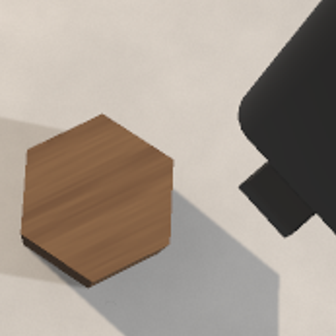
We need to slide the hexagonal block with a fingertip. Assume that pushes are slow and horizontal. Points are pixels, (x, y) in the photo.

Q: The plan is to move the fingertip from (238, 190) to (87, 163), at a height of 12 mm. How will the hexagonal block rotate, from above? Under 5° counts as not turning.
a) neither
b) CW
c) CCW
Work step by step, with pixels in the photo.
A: In the photo, it goes mostly left.
The center of mass is at (94, 204).
The push's line passes above the center of mass.
Pushing left, above the center of mass, turns it counterclockwise.
Answer: c
